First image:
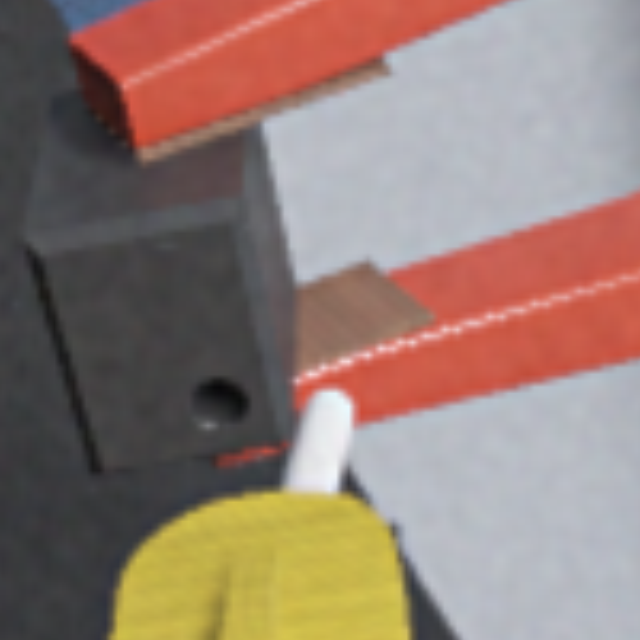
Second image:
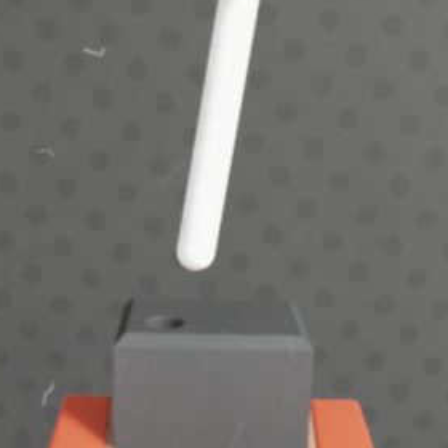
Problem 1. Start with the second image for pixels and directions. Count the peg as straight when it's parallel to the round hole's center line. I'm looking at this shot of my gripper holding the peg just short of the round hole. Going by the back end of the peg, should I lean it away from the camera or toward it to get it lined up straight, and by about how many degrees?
Toward the camera, 6°
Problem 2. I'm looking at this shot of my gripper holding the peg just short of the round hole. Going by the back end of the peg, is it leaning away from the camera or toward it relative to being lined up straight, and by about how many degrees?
Away from the camera, 6°
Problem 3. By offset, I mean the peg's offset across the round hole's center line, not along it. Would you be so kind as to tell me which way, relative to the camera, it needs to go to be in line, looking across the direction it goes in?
Away from the camera
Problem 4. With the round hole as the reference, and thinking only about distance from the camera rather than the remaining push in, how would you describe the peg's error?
Closer to the camera than the target
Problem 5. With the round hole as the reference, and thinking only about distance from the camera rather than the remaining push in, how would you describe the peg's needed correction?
Further from the camera
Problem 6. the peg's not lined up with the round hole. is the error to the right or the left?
to the right
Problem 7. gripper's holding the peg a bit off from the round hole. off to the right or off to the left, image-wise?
to the right
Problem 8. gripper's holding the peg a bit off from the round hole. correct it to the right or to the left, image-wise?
to the left
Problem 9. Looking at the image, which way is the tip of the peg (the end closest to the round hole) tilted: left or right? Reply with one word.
left
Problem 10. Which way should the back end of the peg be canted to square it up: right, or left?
It should be canted left.
